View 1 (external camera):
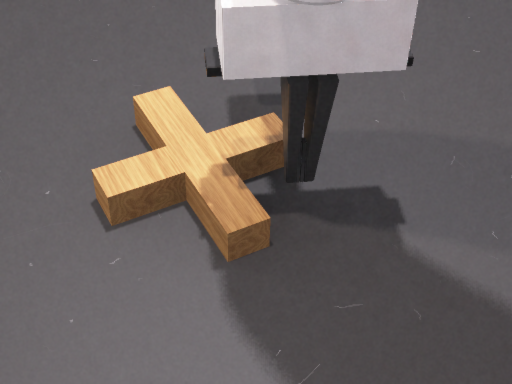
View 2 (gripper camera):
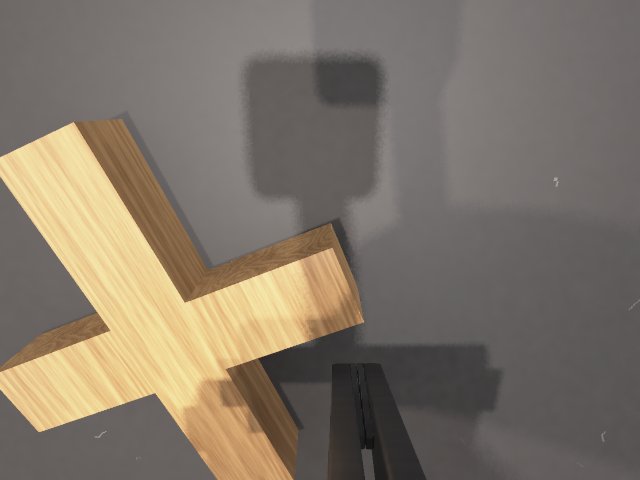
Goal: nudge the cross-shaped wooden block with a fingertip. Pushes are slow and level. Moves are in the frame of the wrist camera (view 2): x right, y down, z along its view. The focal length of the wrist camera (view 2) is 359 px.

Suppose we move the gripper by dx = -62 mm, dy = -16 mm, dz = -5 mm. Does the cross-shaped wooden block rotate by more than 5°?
No.
